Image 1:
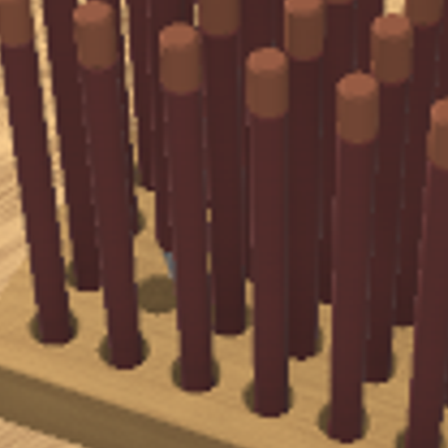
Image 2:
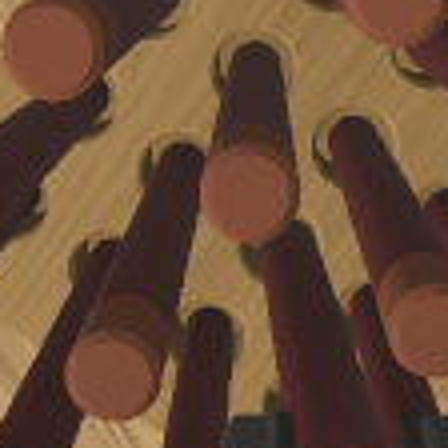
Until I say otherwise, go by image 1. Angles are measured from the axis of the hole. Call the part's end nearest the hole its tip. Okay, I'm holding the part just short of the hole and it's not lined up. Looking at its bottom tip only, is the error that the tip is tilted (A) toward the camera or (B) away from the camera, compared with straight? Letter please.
B
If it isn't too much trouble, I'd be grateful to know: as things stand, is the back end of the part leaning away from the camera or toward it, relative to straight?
Toward
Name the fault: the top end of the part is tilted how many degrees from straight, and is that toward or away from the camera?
2 degrees toward the camera
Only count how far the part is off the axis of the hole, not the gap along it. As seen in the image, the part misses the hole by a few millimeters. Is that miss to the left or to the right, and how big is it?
To the right, 5 mm
